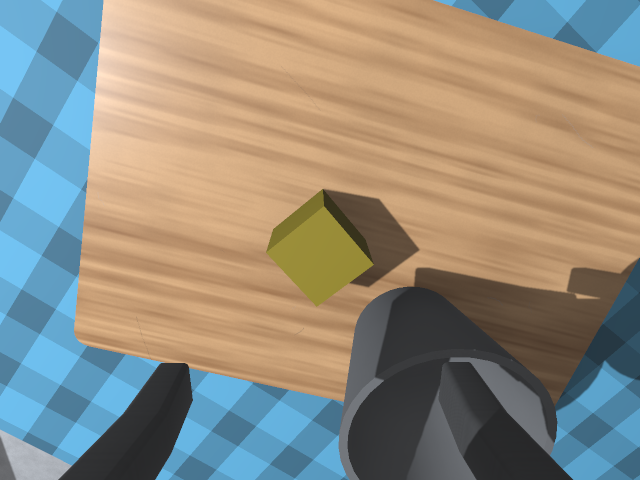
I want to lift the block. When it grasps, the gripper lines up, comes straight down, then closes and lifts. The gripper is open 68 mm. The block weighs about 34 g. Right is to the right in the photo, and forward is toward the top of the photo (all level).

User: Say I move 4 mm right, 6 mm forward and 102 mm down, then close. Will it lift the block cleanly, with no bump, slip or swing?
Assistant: Yes

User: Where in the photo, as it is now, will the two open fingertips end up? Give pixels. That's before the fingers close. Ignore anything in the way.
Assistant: (256, 238) and (393, 238)

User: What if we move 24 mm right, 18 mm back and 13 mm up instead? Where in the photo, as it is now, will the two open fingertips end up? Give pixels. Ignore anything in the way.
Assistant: (277, 475) and (540, 474)
